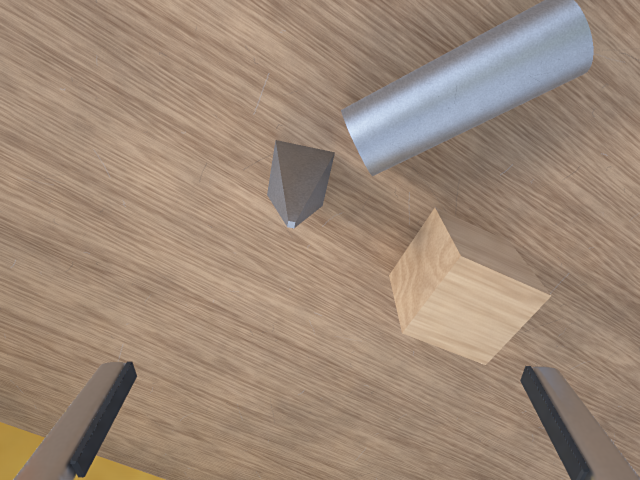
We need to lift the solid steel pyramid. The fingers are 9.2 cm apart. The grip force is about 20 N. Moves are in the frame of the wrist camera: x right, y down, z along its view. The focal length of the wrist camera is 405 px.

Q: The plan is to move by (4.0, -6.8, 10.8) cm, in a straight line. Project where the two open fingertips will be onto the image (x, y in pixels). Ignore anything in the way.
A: (310, 166) and (493, 166)

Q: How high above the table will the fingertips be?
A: 5.4 cm

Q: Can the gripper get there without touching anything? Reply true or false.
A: true

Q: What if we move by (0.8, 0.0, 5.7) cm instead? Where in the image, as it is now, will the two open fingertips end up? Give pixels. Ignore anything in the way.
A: (224, 321) and (467, 323)
